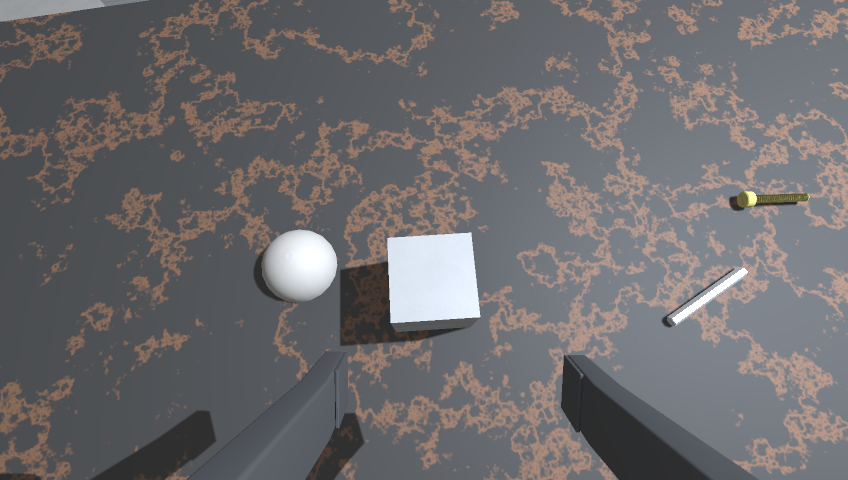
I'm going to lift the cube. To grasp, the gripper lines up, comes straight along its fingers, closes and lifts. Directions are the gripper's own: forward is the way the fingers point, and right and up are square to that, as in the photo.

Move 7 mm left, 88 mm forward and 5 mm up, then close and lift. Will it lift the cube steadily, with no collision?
Yes

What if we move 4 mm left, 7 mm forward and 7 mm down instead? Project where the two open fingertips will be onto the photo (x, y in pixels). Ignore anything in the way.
(341, 385) and (543, 389)

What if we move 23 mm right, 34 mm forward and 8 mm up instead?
(419, 322) and (592, 325)

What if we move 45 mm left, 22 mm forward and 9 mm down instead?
(245, 371) and (428, 374)

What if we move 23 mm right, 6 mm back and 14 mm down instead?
(415, 429) and (637, 433)

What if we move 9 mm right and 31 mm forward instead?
(383, 344) and (558, 346)

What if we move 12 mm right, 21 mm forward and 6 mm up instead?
(389, 339) and (577, 342)

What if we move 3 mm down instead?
(348, 385) and (561, 388)

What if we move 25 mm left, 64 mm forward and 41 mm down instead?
(324, 397) and (467, 399)
